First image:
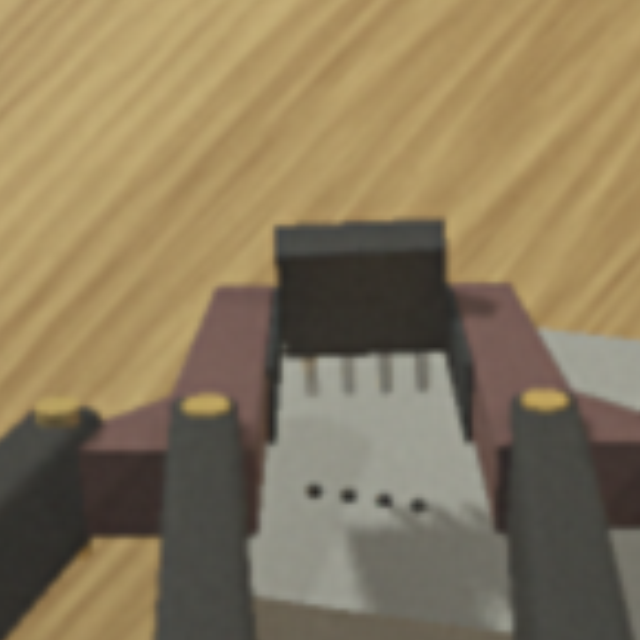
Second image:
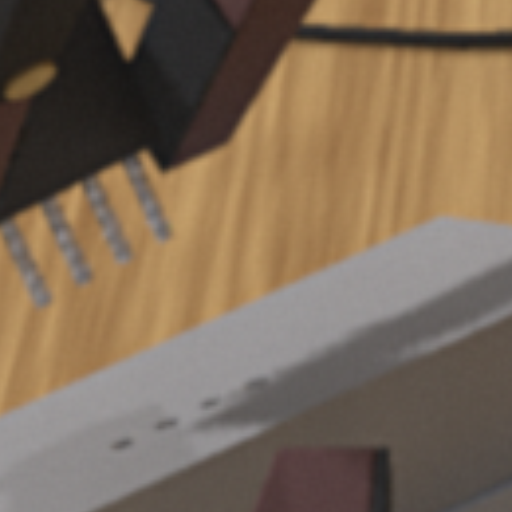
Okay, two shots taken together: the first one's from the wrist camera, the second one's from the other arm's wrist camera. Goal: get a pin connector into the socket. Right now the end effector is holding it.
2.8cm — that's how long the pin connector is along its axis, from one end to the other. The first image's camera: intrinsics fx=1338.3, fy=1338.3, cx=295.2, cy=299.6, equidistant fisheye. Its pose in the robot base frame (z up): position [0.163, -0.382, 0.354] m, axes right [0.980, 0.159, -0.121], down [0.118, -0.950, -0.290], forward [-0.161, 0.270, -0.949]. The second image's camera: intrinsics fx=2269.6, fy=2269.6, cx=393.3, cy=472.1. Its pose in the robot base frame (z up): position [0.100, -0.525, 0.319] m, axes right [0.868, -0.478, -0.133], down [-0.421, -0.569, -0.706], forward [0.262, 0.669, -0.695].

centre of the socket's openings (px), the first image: (367, 498)
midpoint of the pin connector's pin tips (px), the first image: (367, 389)
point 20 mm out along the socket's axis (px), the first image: (368, 407)
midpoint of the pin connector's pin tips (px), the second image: (106, 271)
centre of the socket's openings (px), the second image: (191, 411)
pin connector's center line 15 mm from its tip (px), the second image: (44, 138)
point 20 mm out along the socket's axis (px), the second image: (117, 232)
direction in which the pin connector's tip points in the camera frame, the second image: [0.38, 0.88, 0.30]
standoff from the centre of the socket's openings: 15.7 mm
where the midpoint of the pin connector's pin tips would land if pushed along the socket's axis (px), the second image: (163, 408)
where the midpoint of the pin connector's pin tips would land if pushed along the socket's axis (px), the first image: (366, 460)
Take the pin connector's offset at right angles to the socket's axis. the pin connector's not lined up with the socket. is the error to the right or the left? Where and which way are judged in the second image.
to the left
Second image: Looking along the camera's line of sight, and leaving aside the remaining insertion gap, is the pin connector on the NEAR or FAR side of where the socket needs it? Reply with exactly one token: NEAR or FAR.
FAR
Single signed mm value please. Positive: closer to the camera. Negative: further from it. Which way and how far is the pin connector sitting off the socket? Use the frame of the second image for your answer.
-6.4
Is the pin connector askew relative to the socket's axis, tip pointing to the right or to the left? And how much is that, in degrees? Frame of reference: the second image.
right, 2 degrees
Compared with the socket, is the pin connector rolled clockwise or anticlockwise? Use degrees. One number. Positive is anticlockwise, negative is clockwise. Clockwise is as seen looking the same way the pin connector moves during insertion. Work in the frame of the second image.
11
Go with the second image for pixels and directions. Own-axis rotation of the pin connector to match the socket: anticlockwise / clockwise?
clockwise
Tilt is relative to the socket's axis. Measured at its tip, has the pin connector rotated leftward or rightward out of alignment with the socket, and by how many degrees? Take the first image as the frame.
Rightward, 2°
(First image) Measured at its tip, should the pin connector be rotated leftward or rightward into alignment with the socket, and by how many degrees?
Leftward, 2°
